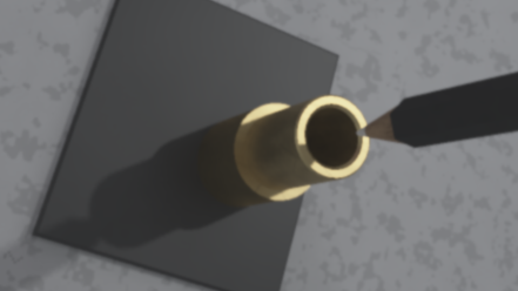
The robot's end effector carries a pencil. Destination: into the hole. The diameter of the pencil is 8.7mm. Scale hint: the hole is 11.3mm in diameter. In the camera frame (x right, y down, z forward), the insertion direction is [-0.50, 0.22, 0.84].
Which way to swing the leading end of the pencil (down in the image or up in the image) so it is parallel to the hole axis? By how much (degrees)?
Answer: down, 2 deg
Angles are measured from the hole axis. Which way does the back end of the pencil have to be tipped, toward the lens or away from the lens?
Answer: Toward the lens
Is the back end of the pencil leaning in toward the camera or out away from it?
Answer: away
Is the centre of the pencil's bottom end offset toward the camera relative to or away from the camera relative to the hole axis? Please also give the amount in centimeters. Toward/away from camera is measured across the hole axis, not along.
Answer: away, 0.16 cm
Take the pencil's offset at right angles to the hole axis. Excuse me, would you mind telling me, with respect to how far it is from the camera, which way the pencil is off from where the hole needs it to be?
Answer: Too far from the camera
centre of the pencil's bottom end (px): [358, 133]
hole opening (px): [334, 136]
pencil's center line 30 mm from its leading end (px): [463, 112]
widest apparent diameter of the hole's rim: 60 px
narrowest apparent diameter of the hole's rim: 52 px
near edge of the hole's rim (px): [308, 143]
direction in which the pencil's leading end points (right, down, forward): [-0.55, 0.19, 0.81]
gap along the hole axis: 0.63 cm
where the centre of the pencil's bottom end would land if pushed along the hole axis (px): [341, 137]
